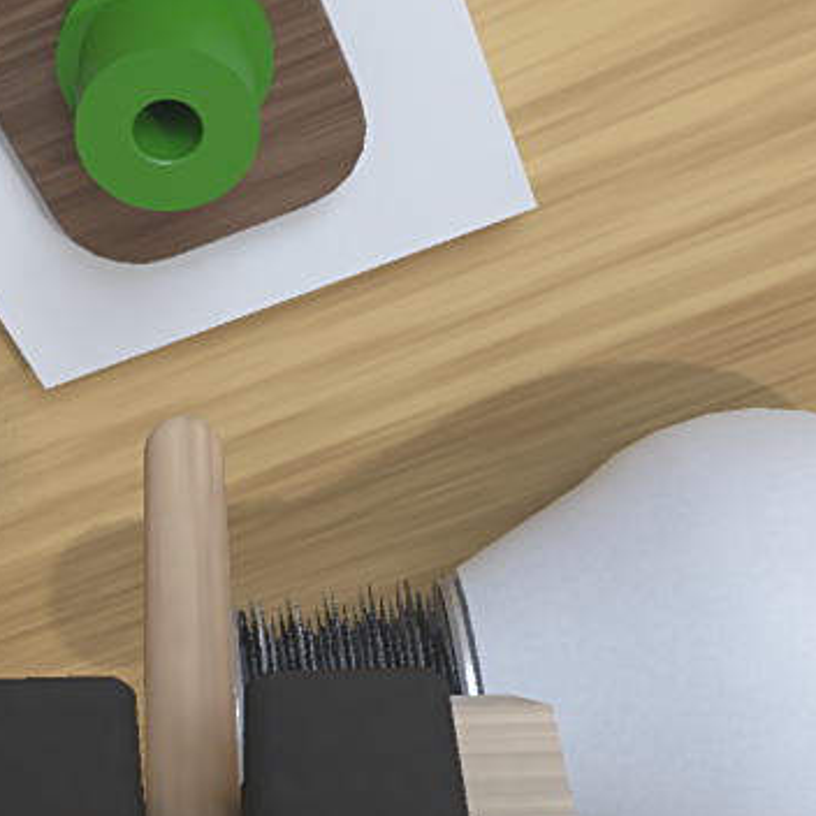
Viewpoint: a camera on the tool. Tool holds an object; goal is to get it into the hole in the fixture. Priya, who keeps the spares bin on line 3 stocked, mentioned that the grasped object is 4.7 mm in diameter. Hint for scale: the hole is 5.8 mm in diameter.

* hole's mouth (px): (167, 132)
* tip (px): (182, 425)
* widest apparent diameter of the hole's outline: 70 px
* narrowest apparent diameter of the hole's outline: 62 px
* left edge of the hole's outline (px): (132, 133)
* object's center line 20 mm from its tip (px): (190, 723)
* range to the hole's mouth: 12.6 cm
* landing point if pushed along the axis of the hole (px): (170, 101)

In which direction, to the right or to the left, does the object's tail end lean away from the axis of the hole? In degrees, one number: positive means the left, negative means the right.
+0.5

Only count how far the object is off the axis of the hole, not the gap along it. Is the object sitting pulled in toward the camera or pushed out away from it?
Pulled in toward the camera, 2.8 mm.

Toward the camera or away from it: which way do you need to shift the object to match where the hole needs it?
Away

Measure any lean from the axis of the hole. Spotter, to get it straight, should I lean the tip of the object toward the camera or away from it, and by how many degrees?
Away from the camera, 9.0°
